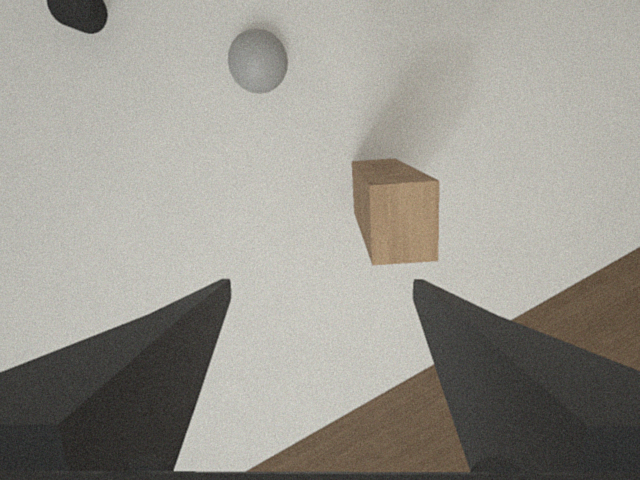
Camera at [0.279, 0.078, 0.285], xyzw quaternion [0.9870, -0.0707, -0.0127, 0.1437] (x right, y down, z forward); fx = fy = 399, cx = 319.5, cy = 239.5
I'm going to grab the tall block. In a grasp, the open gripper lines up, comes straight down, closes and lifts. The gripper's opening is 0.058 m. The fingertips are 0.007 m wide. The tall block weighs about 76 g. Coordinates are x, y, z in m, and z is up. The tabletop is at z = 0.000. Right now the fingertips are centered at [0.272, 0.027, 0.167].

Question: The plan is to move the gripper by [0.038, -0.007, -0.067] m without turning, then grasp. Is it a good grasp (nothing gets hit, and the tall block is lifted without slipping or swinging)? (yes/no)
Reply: yes

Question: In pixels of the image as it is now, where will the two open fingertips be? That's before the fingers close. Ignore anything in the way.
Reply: [342, 235] and [462, 235]

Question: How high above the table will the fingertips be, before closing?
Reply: 0.101 m

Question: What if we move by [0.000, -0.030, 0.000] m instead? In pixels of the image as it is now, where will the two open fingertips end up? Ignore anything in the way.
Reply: [249, 368] and [419, 368]

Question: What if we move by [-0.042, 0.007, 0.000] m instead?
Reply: [98, 284] and [279, 285]
